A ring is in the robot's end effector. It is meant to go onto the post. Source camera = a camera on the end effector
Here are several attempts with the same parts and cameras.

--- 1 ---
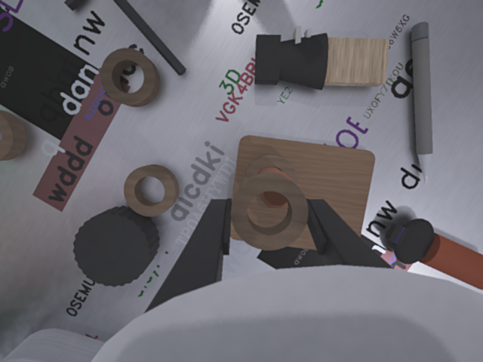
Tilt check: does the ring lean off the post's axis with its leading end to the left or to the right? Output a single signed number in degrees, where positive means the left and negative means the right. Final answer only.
0
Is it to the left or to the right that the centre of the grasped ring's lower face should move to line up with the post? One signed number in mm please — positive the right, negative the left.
5.8
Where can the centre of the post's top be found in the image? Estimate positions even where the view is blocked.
(277, 191)

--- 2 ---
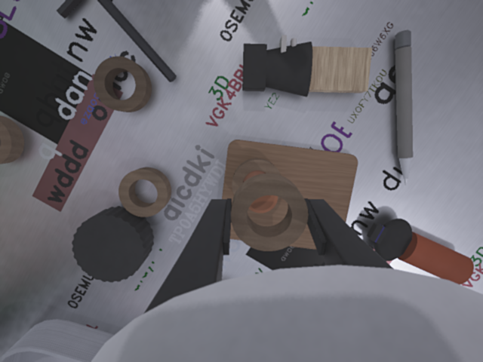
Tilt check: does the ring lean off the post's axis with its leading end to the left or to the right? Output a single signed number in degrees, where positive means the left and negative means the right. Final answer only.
0
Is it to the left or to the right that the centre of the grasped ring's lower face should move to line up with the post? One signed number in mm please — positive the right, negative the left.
-1.6
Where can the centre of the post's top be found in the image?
(261, 197)

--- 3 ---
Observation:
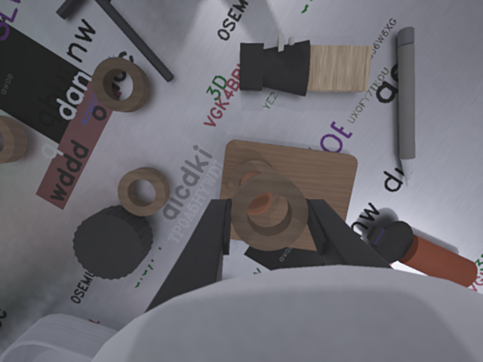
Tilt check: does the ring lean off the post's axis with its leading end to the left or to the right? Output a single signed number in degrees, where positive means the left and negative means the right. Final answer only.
2
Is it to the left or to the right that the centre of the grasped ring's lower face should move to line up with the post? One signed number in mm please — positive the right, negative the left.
-5.5
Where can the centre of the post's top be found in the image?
(254, 199)

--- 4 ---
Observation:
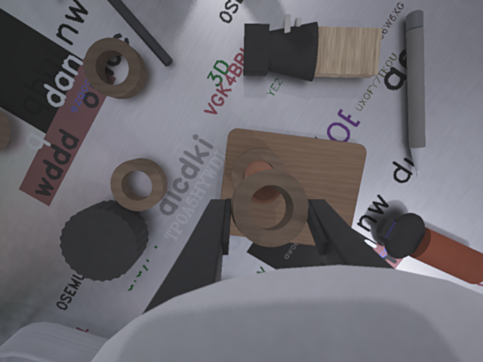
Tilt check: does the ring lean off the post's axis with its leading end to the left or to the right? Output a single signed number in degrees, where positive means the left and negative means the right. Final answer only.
8
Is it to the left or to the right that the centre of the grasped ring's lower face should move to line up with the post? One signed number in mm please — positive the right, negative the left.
-0.5
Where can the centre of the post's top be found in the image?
(263, 186)

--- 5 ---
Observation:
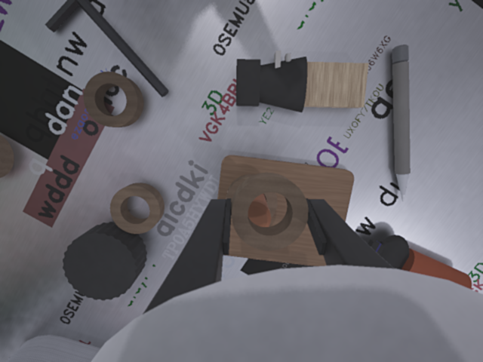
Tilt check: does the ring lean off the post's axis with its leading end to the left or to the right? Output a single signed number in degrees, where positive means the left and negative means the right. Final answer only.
3
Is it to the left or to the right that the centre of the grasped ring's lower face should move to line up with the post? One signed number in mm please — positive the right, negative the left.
-7.2
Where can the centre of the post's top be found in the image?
(253, 219)

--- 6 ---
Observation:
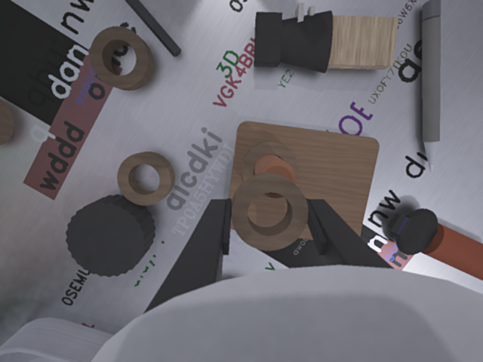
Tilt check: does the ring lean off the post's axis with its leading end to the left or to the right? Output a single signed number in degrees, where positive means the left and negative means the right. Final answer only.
3
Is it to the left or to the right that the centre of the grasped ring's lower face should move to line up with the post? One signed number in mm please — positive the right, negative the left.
4.9
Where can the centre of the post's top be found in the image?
(277, 180)

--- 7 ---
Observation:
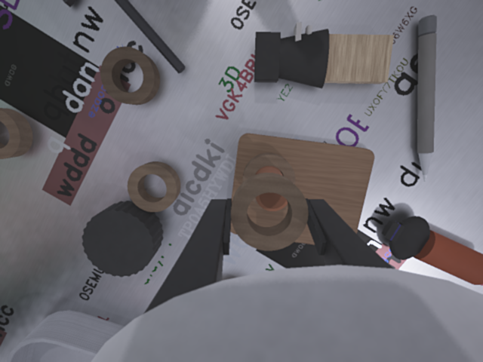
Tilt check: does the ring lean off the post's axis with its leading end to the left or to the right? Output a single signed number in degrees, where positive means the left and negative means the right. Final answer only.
2
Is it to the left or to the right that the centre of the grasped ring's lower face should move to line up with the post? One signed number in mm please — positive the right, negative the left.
4.2
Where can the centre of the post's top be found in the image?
(273, 195)

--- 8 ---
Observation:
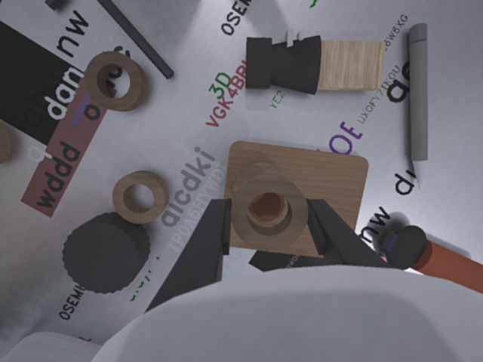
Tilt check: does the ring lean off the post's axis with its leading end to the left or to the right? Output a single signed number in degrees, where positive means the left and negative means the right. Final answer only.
0
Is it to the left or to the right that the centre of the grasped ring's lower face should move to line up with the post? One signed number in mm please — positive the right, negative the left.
0.0
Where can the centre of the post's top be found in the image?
(266, 204)
